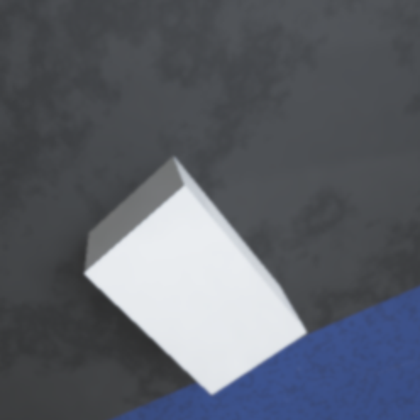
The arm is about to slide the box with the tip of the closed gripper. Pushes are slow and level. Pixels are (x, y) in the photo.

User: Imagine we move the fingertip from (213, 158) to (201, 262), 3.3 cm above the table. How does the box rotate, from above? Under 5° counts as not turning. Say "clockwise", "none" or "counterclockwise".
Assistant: counterclockwise
